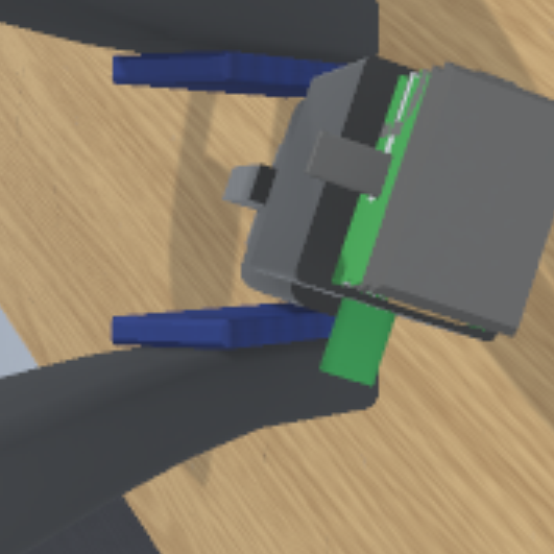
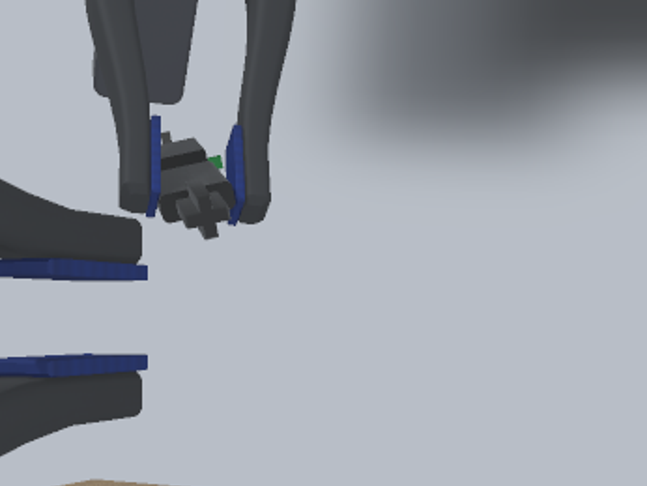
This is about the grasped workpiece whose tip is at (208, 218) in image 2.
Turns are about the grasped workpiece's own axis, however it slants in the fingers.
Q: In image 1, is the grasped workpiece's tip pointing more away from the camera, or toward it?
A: away
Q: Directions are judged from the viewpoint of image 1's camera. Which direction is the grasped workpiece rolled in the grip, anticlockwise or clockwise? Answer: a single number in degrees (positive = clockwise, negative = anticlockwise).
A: 19
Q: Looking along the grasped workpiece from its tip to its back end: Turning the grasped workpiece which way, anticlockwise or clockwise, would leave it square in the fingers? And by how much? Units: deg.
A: clockwise, 19°
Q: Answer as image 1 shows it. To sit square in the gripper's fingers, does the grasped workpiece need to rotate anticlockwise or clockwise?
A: anticlockwise
